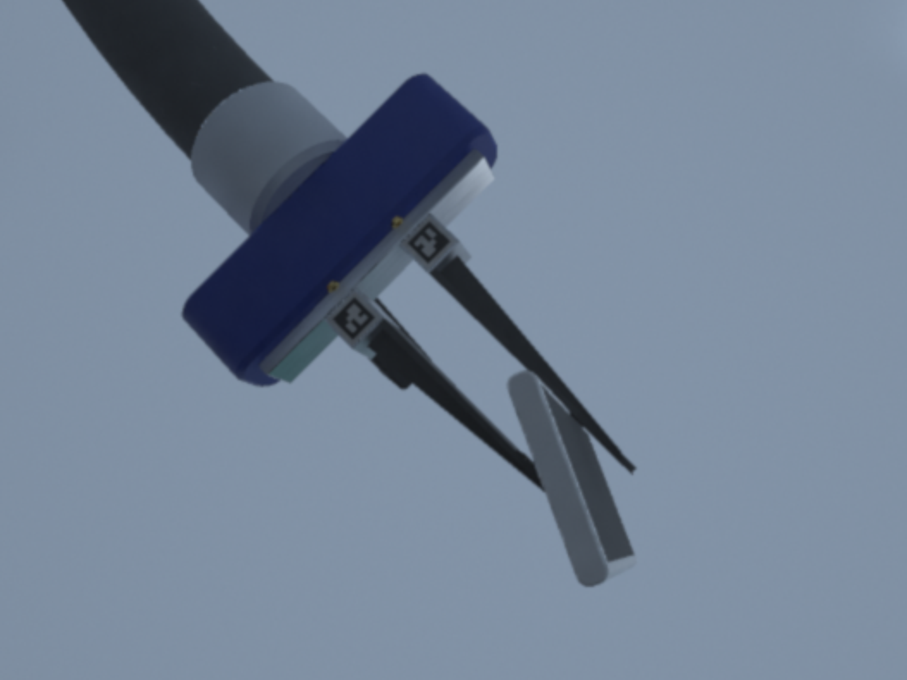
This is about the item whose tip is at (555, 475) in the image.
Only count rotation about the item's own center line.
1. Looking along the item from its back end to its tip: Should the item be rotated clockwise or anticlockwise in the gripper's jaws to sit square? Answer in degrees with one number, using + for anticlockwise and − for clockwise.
-24.5

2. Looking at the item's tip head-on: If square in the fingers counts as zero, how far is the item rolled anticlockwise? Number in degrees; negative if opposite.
-24.5
